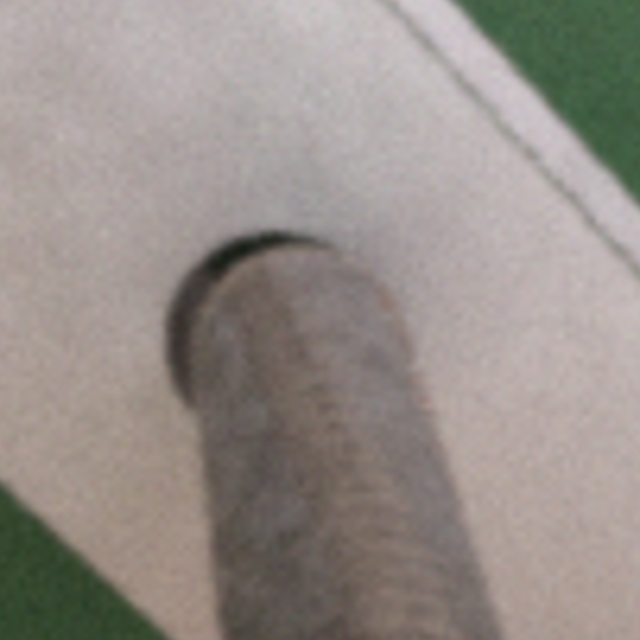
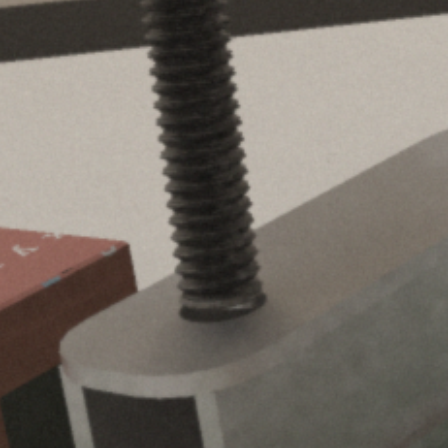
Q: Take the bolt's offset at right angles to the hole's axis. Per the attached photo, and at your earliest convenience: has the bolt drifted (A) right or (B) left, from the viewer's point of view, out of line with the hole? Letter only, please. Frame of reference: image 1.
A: A
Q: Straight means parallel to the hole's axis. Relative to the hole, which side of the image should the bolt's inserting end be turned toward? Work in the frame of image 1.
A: Right
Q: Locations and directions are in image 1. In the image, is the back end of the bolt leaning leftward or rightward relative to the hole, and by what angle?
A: Rightward, 4.5°
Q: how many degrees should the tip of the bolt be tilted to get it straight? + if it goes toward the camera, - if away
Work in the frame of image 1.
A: -2.5°
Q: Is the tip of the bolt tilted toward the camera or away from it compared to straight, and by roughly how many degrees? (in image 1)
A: Toward the camera, 2.5°
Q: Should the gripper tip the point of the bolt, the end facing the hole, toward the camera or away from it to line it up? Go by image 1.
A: Away from it
